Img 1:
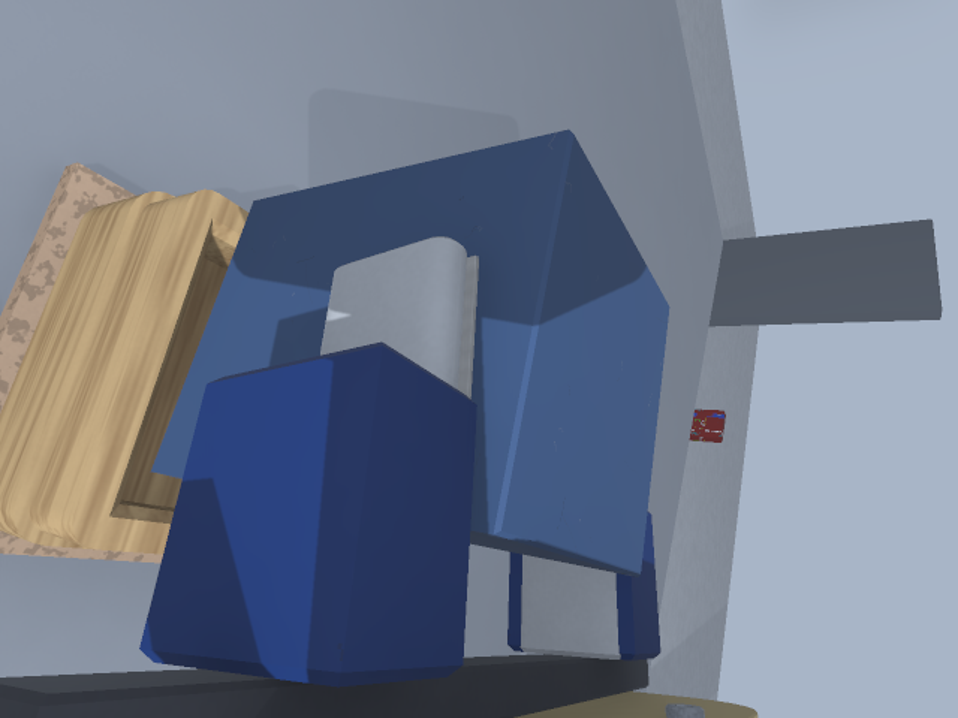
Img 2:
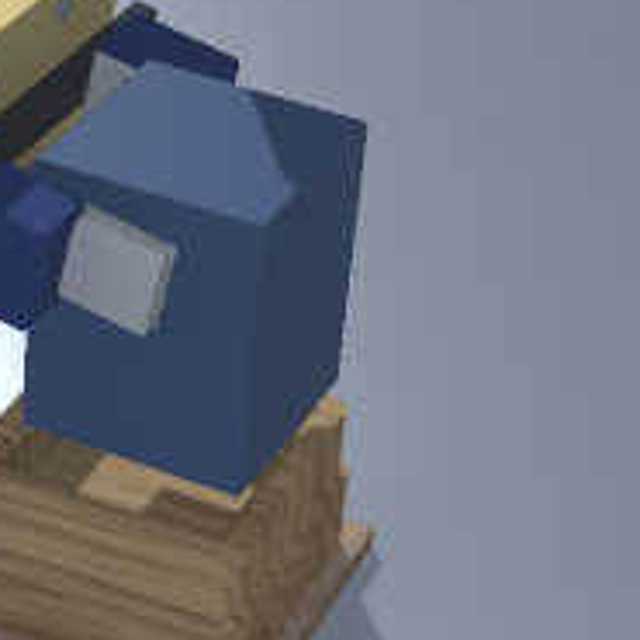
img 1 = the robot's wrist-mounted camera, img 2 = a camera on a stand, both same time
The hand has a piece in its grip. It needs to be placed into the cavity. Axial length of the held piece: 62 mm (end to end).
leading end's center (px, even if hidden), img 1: (310, 377)
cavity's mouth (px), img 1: (285, 399)
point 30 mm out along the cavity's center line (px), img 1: (396, 405)
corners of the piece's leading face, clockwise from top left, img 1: (253, 205), (410, 319), (358, 519), (153, 468)
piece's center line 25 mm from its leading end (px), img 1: (408, 379)
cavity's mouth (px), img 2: (156, 434)
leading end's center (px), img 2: (182, 403)
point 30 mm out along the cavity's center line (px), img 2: (165, 313)
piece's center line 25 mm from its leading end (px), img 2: (190, 301)
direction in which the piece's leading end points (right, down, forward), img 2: [-0.04, 0.82, 0.57]
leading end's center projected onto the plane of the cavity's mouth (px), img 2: (179, 435)
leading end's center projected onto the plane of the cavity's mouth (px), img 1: (283, 376)
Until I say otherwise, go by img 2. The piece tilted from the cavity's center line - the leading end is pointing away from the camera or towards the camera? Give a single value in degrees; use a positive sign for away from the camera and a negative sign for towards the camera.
0
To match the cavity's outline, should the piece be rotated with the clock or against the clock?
against
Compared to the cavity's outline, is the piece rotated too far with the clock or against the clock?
with
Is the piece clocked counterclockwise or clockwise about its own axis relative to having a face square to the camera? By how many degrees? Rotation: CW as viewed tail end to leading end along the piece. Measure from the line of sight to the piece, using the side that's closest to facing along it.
24° clockwise
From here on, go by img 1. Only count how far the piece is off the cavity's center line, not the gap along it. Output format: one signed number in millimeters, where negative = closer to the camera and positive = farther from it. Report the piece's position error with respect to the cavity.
-0.9
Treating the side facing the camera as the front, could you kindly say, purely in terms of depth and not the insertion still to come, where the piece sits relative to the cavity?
In front of it
